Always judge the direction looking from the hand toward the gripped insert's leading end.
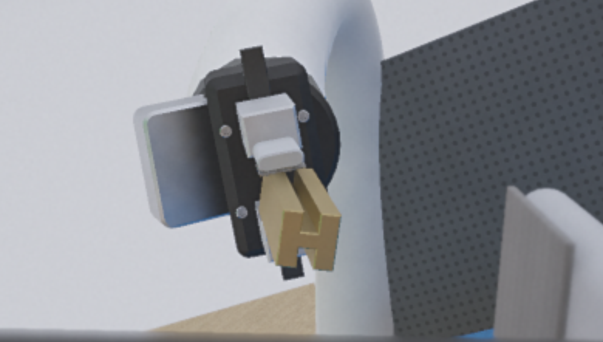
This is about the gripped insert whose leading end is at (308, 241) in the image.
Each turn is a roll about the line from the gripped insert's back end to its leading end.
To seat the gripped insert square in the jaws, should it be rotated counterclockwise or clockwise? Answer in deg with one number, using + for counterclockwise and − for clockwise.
-17.7
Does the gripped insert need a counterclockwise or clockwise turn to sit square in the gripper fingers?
clockwise
